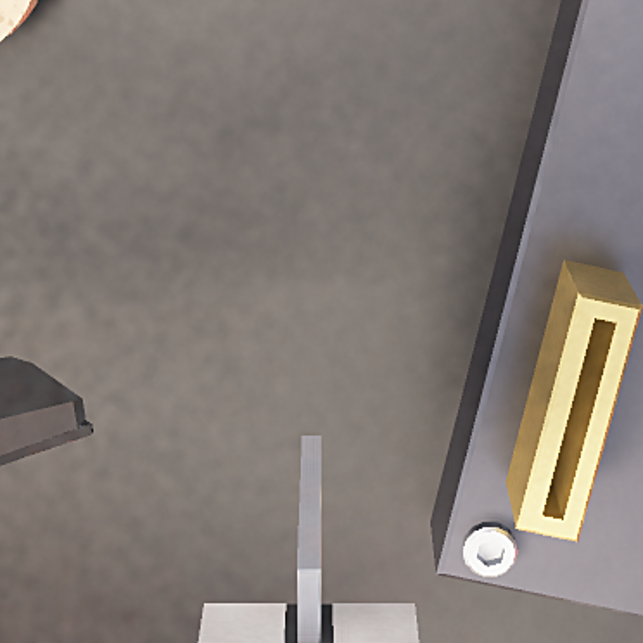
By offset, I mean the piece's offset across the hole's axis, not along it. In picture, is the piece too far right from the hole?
No
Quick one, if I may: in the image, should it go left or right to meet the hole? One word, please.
right
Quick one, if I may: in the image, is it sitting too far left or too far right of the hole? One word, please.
left
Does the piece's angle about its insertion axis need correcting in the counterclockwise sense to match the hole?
No.
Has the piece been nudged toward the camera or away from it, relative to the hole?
Away from it
